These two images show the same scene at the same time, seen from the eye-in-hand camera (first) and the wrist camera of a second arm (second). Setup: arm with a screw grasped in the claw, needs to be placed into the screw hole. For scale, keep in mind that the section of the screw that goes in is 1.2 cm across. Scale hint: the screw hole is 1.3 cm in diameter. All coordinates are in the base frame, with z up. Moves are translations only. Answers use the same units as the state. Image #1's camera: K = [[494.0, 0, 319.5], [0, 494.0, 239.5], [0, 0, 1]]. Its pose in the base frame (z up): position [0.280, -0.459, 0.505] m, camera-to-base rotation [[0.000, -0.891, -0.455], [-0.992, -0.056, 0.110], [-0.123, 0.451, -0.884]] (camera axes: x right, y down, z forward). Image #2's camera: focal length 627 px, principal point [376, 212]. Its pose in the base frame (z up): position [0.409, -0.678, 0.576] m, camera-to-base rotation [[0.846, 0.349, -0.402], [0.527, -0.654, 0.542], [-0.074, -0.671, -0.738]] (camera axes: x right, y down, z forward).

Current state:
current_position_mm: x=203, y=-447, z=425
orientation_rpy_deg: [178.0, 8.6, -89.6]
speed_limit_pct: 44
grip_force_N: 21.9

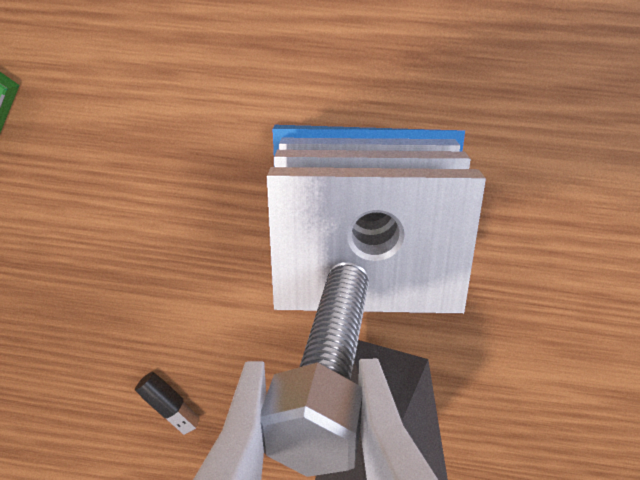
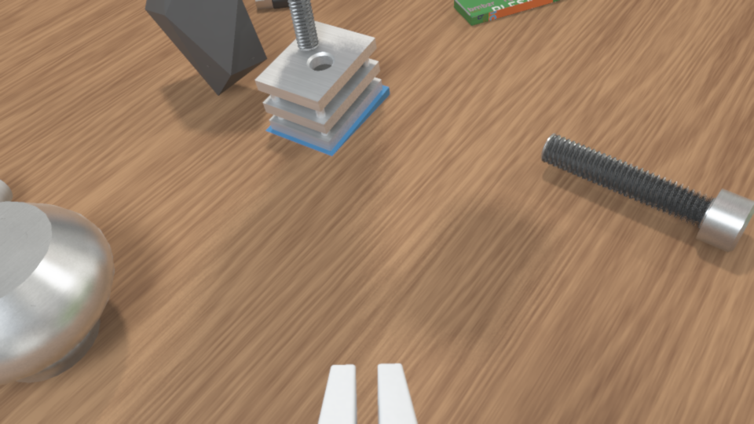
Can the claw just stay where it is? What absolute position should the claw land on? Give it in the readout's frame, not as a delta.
x=203, y=-447, z=425
